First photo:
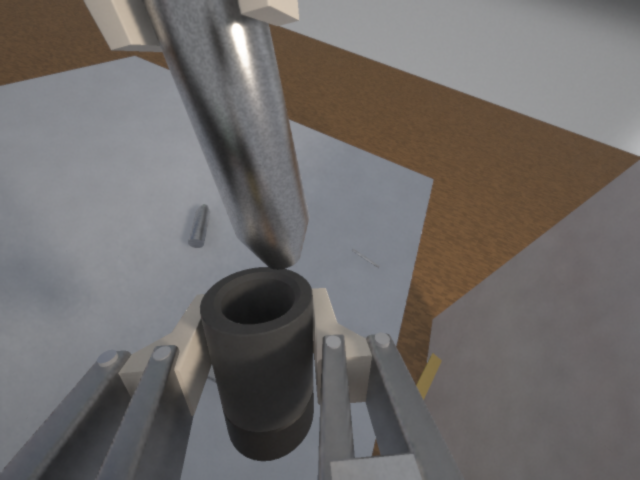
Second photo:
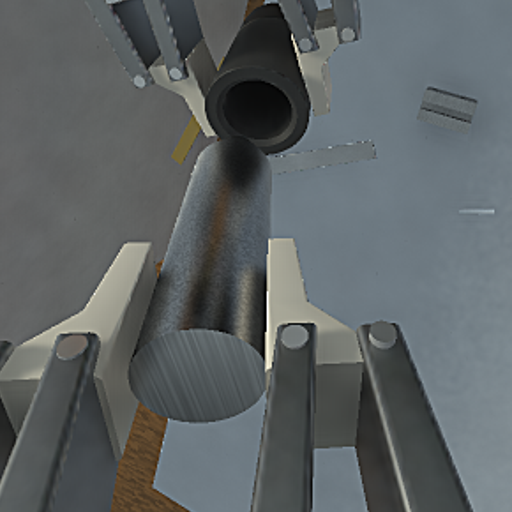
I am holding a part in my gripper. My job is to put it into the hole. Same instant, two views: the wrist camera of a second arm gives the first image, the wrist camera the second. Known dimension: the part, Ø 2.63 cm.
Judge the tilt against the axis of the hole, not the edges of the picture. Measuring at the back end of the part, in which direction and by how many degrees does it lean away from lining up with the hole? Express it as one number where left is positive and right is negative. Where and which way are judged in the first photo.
+11°

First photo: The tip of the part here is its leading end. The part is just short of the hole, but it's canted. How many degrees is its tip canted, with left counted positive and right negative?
-11°

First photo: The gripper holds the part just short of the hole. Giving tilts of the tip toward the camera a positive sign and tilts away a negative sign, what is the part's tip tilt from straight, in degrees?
-6°

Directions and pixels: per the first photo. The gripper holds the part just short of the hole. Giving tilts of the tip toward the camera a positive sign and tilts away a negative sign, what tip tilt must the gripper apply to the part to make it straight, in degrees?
+6°

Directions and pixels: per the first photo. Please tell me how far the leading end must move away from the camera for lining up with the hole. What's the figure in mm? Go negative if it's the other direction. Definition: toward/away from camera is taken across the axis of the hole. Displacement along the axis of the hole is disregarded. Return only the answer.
-8
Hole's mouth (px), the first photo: [258, 294]
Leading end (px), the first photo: [283, 258]
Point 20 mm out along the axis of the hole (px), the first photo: [252, 244]
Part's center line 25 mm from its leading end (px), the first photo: [265, 198]
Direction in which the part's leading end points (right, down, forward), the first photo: [0.17, 0.83, 0.53]
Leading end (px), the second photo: [236, 152]
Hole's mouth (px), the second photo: [256, 114]
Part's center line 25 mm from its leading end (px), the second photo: [231, 187]
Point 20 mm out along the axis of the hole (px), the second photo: [246, 145]
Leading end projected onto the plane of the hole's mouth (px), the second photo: [241, 137]
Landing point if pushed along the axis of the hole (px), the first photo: [284, 279]

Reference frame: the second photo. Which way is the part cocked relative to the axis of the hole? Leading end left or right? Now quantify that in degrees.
Left, 4°

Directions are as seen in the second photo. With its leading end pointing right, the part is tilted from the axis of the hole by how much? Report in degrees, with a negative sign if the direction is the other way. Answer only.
-4

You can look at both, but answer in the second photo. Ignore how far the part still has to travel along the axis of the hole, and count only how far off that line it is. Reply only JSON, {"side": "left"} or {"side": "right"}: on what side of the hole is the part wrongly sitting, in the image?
{"side": "left"}

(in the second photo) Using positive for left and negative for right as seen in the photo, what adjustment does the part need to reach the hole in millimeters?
-3 mm
